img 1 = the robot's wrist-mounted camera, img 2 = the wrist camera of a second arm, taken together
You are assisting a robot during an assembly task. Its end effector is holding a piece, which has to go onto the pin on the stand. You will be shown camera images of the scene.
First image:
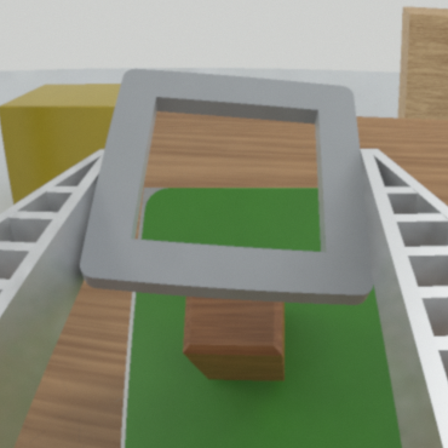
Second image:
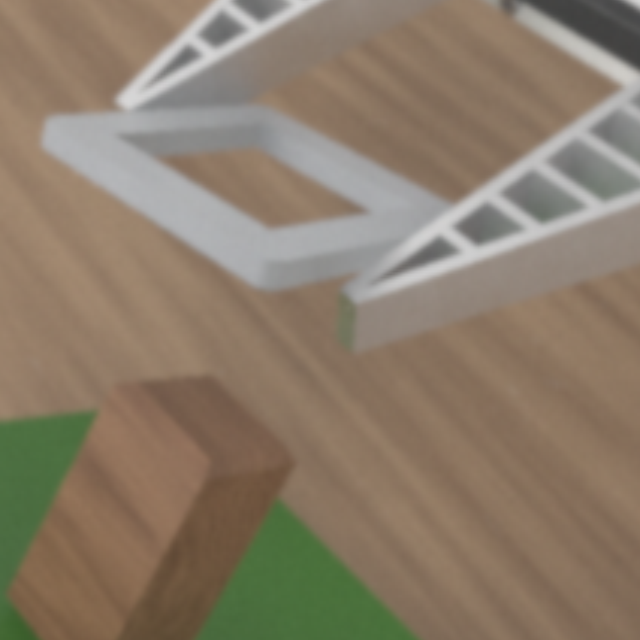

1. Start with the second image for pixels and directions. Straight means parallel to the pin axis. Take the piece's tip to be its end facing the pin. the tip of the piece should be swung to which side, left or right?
left
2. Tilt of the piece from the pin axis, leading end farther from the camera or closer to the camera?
farther
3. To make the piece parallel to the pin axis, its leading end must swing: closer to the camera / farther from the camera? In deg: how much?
3° closer
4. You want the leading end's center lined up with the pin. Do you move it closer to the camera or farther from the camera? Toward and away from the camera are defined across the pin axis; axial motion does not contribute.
farther
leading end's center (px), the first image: (231, 181)
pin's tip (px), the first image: (232, 305)
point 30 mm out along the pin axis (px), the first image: (218, 265)
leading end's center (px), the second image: (259, 196)
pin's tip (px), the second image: (211, 414)
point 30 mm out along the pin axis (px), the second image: (292, 266)
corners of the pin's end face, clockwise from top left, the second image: (133, 381), (212, 374), (287, 447), (210, 460)
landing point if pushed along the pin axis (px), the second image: (147, 409)
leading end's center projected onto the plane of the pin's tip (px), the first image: (246, 255)
